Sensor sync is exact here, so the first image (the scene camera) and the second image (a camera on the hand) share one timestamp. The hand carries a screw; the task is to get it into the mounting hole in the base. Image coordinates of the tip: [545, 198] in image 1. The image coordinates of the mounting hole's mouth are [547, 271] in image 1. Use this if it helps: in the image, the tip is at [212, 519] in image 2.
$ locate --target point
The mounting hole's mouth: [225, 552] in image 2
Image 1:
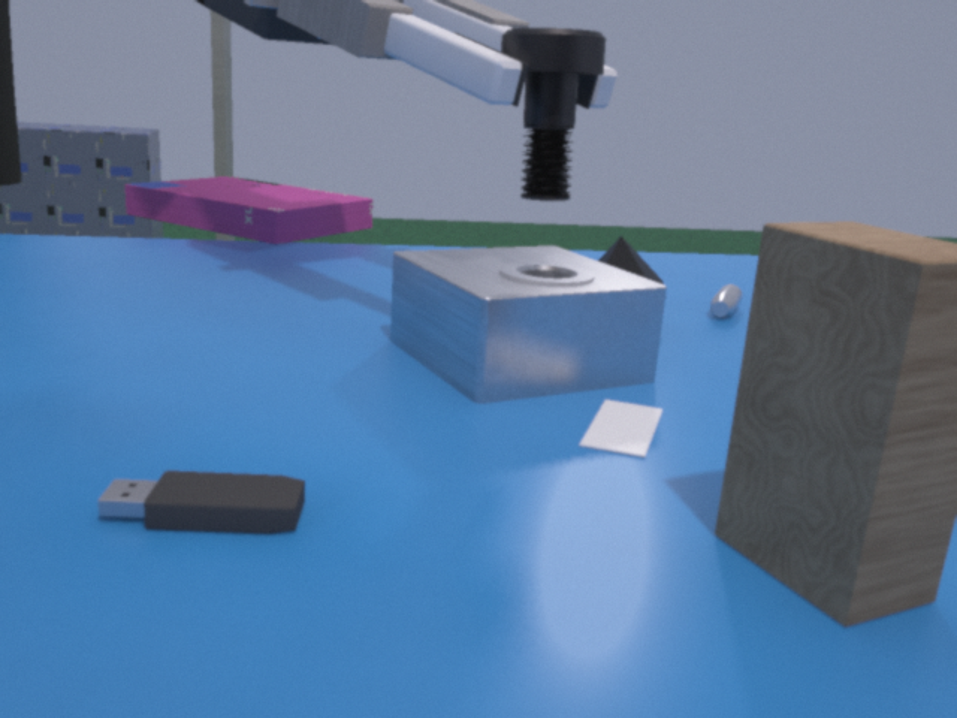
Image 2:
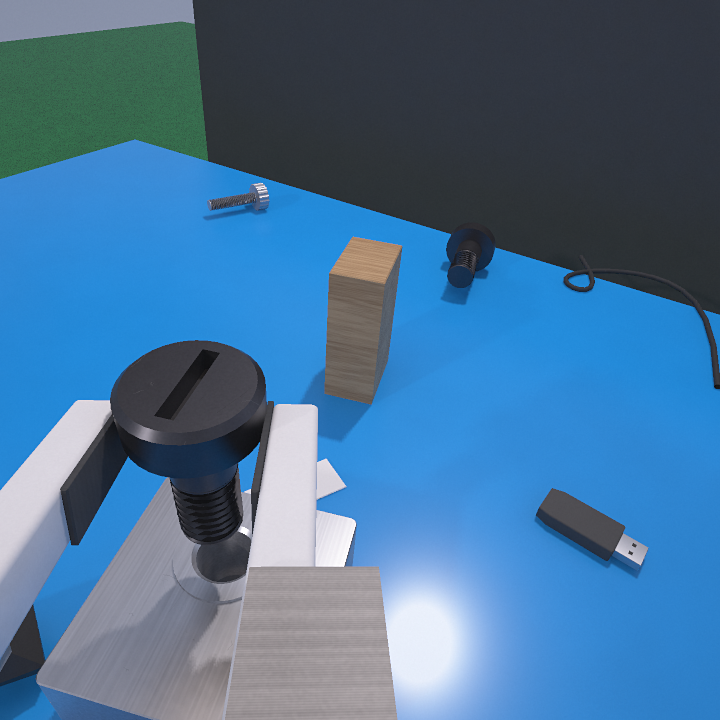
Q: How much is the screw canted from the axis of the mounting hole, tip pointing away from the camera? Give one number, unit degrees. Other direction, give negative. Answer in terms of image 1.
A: -1
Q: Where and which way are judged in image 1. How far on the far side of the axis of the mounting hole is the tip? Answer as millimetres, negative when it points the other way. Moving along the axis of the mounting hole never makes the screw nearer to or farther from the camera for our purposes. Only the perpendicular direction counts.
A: 4.6
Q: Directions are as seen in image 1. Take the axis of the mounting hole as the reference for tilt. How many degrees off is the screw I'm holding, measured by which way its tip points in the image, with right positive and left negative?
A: 2°
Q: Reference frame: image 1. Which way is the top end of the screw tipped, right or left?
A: It's tipped left.
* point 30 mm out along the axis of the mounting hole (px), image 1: [553, 193]
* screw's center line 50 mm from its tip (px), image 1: [552, 60]
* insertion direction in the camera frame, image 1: [-0.06, 0.95, 0.30]
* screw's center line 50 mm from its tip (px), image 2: [193, 410]
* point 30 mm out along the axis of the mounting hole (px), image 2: [218, 500]
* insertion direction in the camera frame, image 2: [-0.07, 0.78, 0.62]
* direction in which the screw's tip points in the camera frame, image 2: [-0.07, 0.76, 0.65]
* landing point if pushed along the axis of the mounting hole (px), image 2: [219, 566]
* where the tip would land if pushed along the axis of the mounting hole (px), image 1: [539, 268]
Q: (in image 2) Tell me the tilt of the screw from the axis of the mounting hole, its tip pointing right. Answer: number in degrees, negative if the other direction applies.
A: 0
